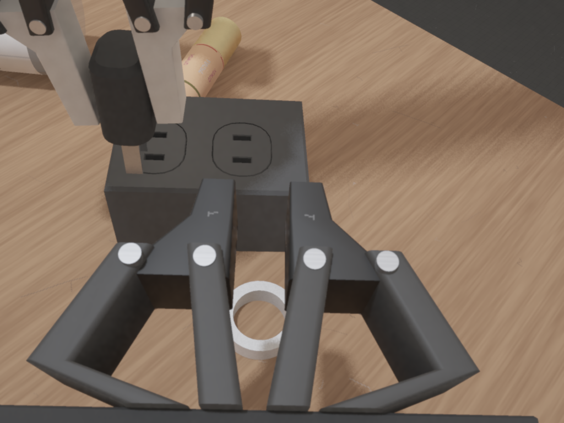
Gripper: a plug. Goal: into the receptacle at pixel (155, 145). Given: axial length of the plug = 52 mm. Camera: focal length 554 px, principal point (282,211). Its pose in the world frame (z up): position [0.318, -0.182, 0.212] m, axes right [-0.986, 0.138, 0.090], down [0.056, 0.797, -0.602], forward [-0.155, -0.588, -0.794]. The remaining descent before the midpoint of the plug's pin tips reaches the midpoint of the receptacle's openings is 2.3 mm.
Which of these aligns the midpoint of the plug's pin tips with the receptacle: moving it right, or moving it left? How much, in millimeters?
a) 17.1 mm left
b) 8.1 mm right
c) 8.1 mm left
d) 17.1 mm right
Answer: b
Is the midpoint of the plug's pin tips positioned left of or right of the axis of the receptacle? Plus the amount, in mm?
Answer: left, 8.1 mm
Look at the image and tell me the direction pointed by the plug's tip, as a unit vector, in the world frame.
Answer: [0.01, 0.05, -1.00]
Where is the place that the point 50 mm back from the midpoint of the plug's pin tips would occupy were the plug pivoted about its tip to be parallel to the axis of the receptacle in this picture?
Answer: (119,57)
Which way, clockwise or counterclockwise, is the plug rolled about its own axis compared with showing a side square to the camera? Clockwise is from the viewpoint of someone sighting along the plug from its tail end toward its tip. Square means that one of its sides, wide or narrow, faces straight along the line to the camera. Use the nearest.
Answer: clockwise
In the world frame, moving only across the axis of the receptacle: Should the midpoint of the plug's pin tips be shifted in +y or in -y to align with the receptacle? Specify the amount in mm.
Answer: -y, 10.4 mm
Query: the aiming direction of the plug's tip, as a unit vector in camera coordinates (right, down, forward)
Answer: [-0.09, 0.64, 0.76]
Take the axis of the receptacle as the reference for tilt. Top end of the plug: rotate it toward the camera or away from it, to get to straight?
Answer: Toward
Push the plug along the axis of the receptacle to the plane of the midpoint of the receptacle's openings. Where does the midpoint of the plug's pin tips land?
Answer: (138,165)
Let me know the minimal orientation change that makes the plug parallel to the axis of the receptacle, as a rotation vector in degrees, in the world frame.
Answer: [-3, 0, 0]
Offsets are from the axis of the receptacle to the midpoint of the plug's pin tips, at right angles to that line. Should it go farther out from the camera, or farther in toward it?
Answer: Farther out from the camera, 9.6 mm.
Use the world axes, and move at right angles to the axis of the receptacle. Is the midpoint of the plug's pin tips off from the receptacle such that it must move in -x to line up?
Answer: yes
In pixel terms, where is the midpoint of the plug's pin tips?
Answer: (137,161)
